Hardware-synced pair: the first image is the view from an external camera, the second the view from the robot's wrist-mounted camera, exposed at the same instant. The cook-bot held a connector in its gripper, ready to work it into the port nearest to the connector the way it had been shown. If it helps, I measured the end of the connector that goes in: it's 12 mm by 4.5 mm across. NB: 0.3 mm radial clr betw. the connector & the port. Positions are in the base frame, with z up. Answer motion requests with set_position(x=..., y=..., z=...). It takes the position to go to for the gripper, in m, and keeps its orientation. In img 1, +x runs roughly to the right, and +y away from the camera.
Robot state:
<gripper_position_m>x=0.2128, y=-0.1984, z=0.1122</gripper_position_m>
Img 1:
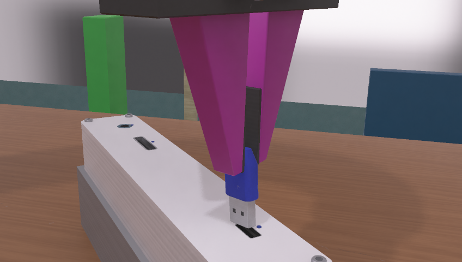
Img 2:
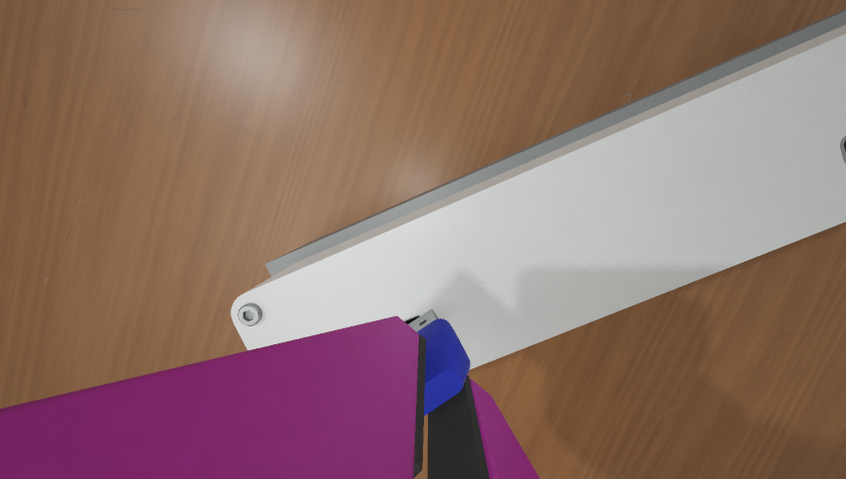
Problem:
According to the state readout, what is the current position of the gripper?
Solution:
x=0.2128, y=-0.1984, z=0.1122

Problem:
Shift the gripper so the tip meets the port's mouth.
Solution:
set_position(x=0.2144, y=-0.2026, z=0.1113)

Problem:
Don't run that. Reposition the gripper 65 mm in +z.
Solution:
set_position(x=0.2128, y=-0.1984, z=0.1772)
